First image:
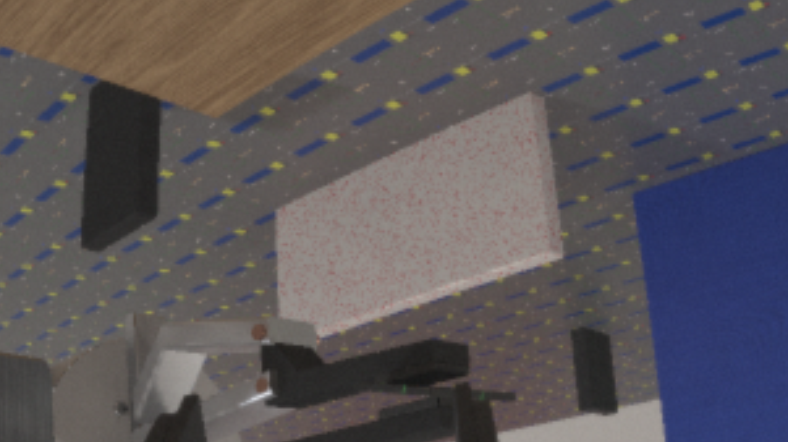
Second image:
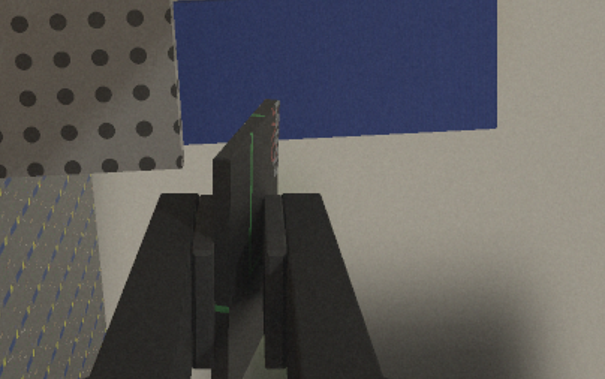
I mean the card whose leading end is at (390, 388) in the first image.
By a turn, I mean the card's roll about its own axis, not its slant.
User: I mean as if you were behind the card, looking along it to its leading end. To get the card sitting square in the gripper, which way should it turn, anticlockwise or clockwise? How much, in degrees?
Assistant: 15 degrees clockwise
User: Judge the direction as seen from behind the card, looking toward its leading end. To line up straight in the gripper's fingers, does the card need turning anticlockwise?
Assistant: no
